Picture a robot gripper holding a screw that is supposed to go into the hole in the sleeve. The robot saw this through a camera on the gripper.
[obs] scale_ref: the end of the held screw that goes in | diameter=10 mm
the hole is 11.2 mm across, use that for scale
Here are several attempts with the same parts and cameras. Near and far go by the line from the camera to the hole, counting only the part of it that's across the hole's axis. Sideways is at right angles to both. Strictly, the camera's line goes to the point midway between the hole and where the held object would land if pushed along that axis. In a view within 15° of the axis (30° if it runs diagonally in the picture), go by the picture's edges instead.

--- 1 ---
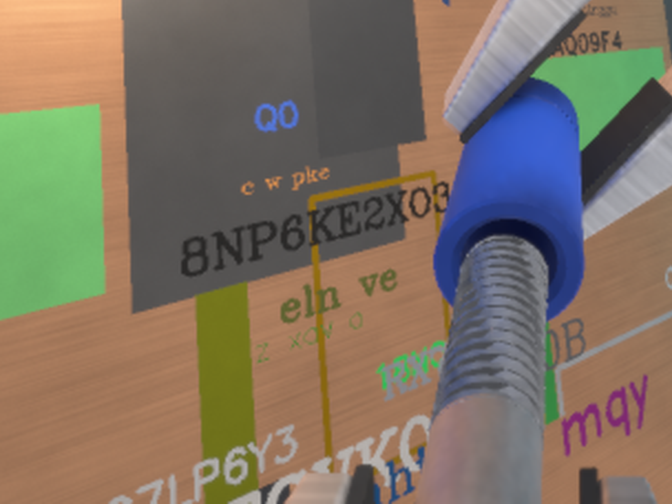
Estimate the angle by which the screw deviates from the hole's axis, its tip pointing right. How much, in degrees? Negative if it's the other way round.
-0.4

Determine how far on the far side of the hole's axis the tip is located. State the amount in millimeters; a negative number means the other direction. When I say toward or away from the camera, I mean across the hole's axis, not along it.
0

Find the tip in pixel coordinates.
(504, 270)

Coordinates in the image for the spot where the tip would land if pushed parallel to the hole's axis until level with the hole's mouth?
(504, 269)

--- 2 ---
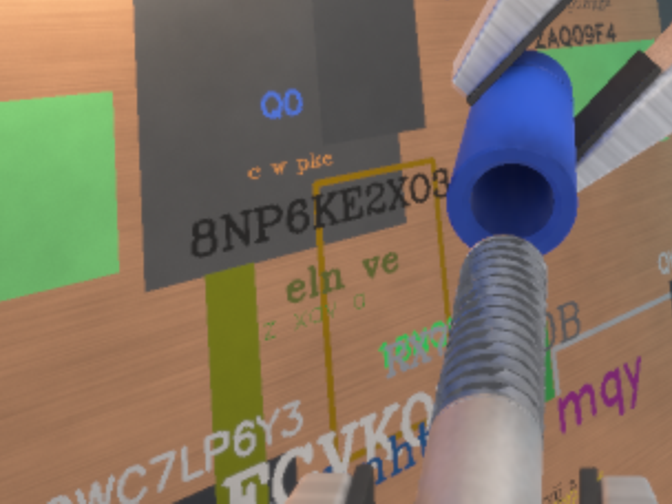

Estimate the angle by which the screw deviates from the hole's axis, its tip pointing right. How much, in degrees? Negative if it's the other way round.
0.0

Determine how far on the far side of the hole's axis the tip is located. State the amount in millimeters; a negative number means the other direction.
0

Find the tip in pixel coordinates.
(504, 270)

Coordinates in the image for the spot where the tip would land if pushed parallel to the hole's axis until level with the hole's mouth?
(511, 205)

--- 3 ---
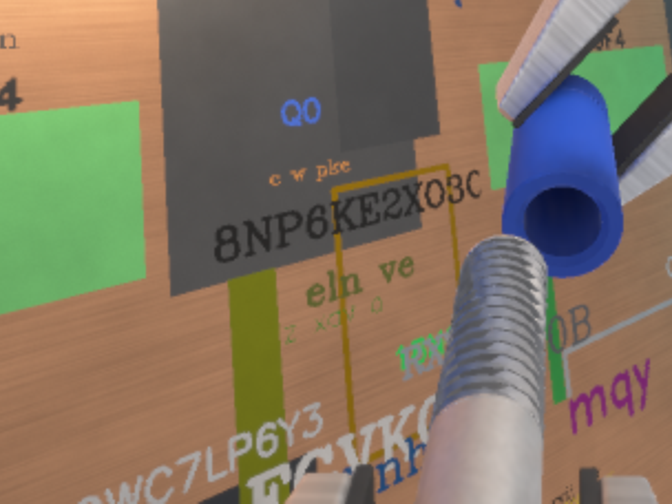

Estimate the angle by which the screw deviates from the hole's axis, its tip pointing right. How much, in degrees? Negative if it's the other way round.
0.0

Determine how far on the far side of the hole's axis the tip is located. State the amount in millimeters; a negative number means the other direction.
-6

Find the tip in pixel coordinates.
(504, 270)

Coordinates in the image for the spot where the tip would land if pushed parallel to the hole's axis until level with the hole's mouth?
(514, 182)

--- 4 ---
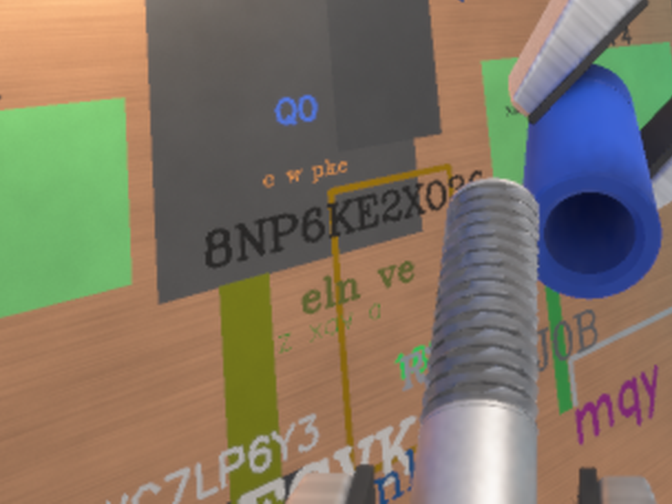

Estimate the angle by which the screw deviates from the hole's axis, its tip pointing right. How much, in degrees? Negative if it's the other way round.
-1.7

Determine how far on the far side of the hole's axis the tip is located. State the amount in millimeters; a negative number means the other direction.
-8

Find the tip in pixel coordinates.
(493, 207)

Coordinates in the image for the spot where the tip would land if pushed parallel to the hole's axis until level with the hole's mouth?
(498, 173)

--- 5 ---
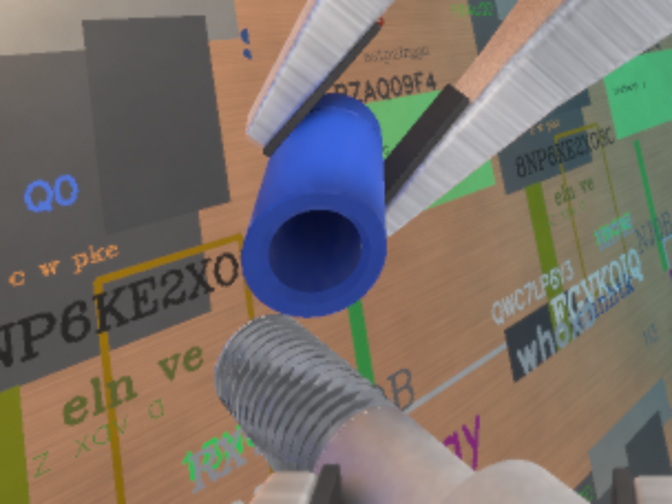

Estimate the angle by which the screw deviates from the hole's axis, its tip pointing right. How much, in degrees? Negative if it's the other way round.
-26.0

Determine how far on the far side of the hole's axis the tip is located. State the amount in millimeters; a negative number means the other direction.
+4

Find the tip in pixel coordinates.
(260, 360)

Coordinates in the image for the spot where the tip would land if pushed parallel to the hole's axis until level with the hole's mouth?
(276, 282)

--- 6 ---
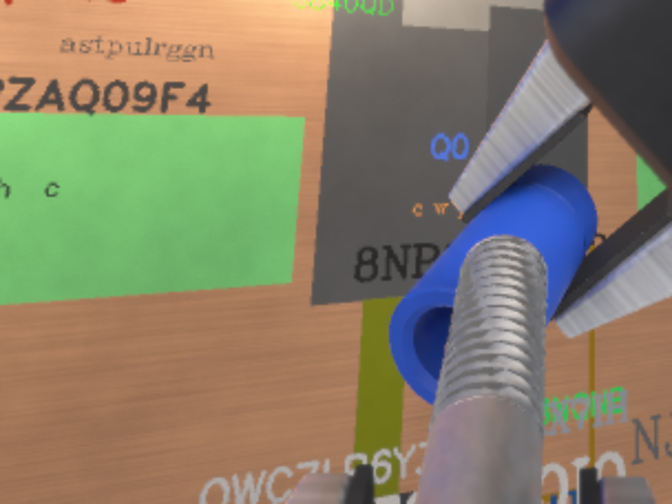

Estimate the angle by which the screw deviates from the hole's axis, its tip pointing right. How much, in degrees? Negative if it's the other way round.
-17.6

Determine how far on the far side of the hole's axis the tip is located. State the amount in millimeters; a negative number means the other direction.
-16

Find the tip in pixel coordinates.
(504, 270)

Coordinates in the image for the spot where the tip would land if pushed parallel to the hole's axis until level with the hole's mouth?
(510, 263)

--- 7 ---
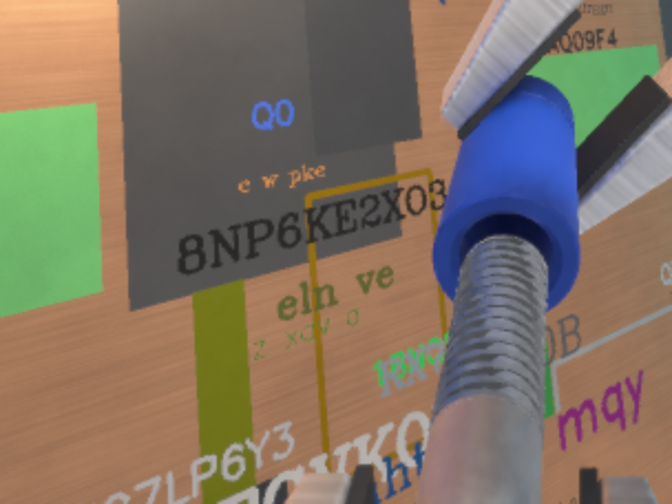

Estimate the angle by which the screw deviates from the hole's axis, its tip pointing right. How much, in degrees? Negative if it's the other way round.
0.0

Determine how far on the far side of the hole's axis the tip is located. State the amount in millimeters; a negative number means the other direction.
0

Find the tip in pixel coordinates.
(504, 270)

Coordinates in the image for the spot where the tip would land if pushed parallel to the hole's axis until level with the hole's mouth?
(505, 260)

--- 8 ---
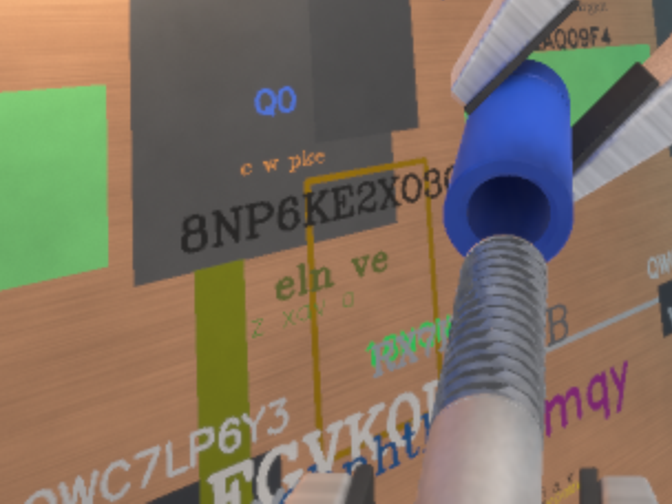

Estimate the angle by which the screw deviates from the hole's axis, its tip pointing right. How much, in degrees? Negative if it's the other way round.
0.0

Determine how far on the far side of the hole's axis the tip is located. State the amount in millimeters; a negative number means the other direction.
-2

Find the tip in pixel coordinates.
(504, 270)

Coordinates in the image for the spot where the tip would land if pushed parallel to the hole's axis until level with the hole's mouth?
(511, 205)
